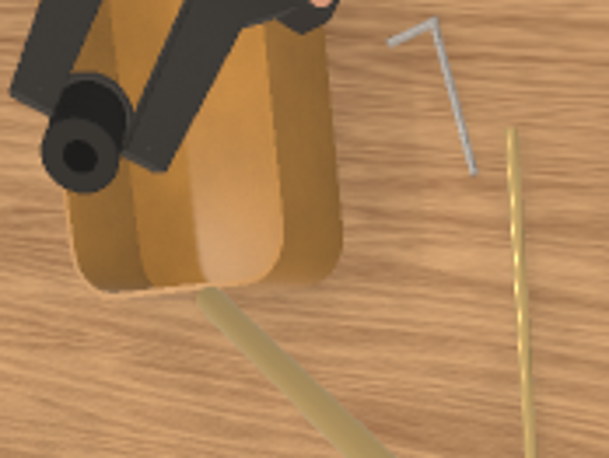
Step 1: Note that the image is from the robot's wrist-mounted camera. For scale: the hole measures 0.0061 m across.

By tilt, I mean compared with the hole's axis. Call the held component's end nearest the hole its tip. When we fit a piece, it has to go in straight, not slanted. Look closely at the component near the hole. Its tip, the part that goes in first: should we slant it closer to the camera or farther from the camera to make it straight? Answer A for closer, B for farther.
A

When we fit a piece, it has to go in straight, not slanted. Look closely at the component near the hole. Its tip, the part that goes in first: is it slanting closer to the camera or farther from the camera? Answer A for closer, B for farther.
B

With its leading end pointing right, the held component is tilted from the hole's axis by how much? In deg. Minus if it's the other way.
-17

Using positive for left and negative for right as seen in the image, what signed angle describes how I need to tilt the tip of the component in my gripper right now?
-17°

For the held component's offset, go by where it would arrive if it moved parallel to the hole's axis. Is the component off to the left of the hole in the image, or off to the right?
It's off to the right.

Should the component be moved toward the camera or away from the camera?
toward the camera

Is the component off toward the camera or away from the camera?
away from the camera

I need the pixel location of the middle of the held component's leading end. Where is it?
(210, 300)

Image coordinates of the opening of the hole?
(79, 157)

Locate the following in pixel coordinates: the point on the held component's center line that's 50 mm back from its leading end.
(312, 400)

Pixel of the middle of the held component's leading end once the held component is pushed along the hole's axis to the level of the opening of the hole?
(209, 267)

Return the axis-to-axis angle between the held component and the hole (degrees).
18 degrees
